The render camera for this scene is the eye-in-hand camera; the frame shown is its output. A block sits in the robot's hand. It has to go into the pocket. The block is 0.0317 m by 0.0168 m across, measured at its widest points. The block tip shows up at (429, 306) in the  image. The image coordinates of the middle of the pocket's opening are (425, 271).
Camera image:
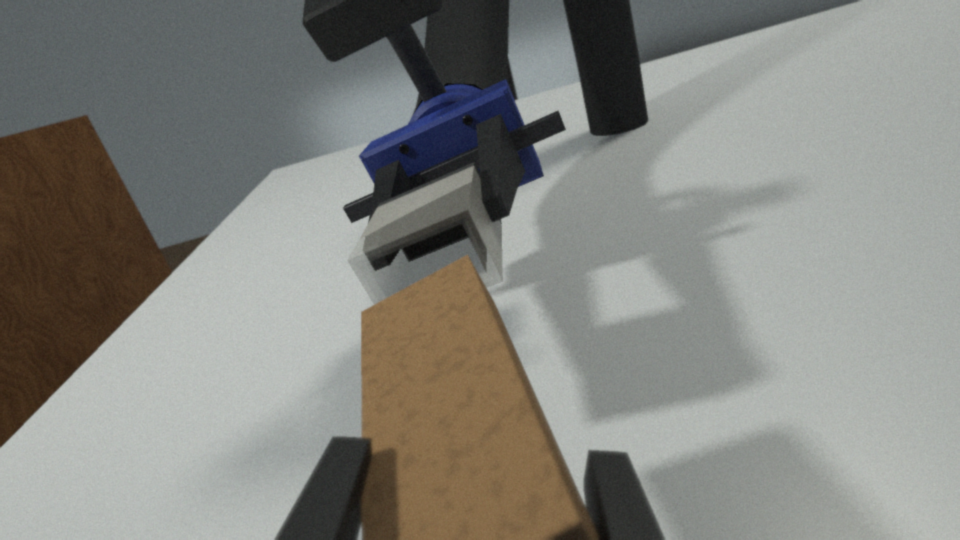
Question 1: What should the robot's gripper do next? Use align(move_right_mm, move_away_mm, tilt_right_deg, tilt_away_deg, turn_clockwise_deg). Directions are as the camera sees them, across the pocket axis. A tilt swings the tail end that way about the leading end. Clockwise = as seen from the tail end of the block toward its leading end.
align(-3.5, 1.6, -12, 3, 2)
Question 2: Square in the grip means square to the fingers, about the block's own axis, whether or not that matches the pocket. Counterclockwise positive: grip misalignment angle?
+29°
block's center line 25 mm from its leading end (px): (441, 359)
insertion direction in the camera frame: [0.02, -0.42, 0.91]
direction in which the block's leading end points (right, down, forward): [-0.20, -0.41, 0.89]
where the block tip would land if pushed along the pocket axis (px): (437, 269)
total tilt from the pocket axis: 13 deg
